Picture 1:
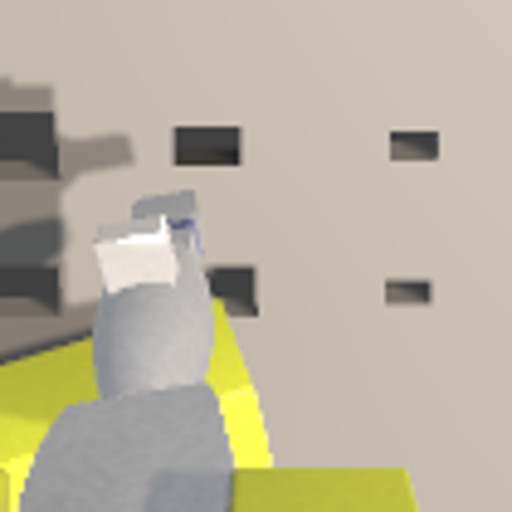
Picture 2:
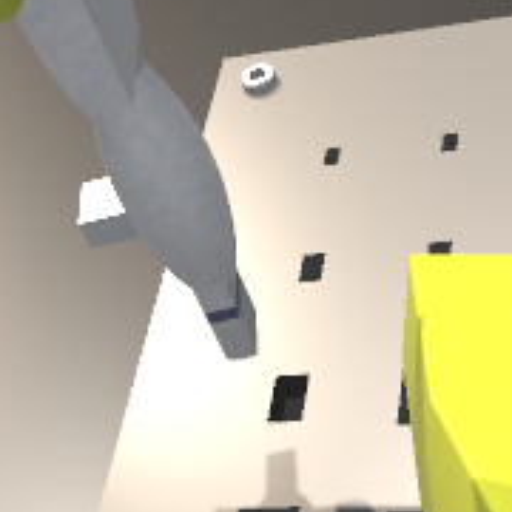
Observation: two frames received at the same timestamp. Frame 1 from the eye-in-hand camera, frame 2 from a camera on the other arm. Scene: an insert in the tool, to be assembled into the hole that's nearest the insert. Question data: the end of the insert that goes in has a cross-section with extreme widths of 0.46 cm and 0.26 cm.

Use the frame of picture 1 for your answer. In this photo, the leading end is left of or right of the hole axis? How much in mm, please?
Left, 2 mm
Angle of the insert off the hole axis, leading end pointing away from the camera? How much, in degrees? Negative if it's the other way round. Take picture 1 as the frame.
0
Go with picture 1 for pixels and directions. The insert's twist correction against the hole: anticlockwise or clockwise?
The twist correction is clockwise.
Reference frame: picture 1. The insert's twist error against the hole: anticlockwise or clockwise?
The twist error is anticlockwise.
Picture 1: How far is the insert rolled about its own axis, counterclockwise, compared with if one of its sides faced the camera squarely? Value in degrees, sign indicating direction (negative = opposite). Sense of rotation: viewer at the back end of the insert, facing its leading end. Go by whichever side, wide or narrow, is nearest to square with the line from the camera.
20
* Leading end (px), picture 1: (169, 206)
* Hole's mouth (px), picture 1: (206, 146)
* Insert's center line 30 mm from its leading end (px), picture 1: (141, 433)
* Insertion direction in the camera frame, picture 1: [0.00, -0.61, 0.79]
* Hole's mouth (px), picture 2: (288, 398)
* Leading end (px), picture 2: (245, 341)
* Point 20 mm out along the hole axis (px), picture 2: (216, 243)
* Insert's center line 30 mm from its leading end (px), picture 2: (102, 46)
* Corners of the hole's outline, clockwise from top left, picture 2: (275, 376), (309, 374), (301, 421), (267, 422)
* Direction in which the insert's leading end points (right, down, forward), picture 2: [0.28, 0.63, 0.73]
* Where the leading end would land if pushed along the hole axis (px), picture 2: (282, 418)
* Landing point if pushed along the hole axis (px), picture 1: (177, 143)
